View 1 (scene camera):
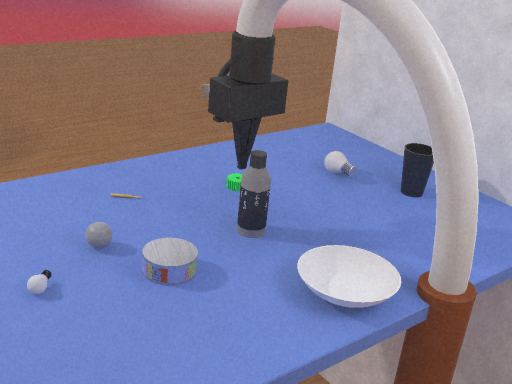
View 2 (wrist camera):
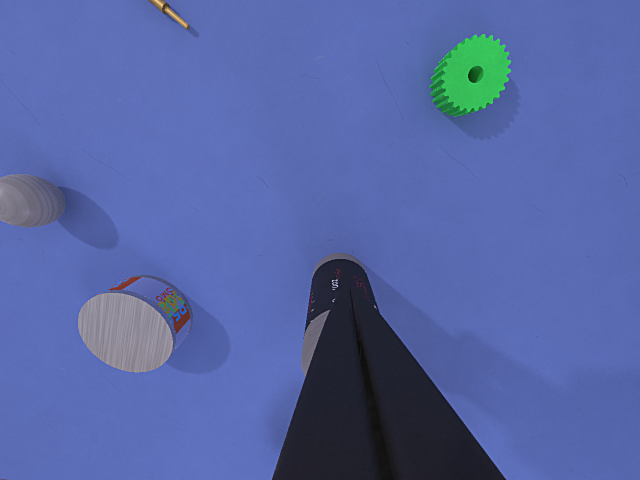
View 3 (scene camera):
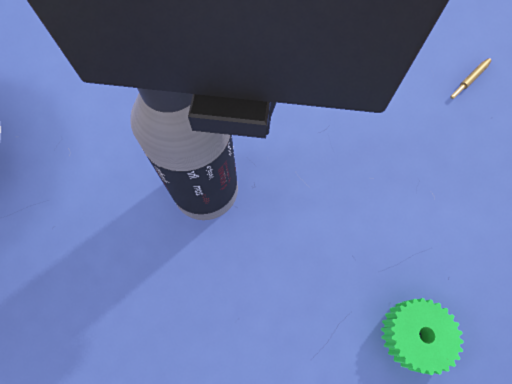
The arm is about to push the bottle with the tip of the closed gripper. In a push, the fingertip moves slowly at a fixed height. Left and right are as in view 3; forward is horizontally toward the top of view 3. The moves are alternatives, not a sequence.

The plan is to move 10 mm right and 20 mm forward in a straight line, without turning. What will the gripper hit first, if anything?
Nothing

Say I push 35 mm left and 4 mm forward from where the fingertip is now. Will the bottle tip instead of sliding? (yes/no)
yes

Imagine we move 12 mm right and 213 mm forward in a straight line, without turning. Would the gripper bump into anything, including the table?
No.
